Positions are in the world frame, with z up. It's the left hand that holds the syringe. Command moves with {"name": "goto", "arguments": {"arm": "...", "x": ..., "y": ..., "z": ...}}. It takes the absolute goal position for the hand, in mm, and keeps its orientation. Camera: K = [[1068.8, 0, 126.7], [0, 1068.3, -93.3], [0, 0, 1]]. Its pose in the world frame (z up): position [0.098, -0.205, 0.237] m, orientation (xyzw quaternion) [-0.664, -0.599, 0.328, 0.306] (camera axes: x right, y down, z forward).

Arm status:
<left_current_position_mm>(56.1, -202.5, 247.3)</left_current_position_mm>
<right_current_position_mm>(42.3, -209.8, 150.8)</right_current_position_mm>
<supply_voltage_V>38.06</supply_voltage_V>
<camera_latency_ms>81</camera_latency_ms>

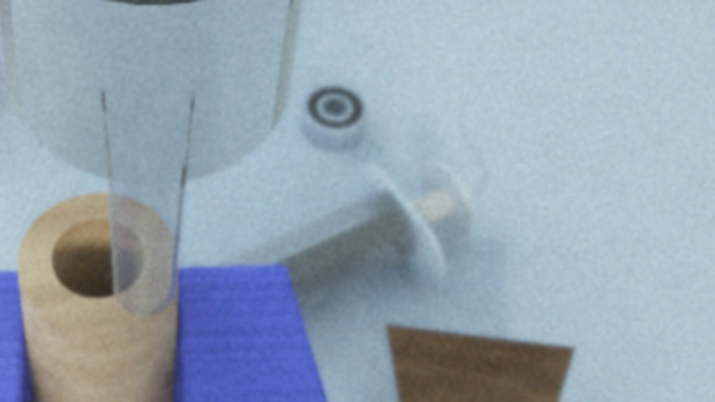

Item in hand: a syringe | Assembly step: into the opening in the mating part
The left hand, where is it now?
(56.1, -202.5, 247.3)

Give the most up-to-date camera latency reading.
81 ms

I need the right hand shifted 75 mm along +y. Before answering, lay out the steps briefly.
Now at (42.3, -209.8, 150.8)
Move by (0.0, 75.0, 0.0)
x: 42.3 + 0.0 = 42.3
y: -209.8 + 75.0 = -134.8
z: 150.8 + 0.0 = 150.8
=> {"name": "goto", "arguments": {"arm": "right", "x": 42.3, "y": -134.8, "z": 150.8}}

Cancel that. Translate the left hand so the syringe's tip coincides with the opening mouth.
{"name": "goto", "arguments": {"arm": "left", "x": 50.9, "y": -206.0, "z": 244.3}}
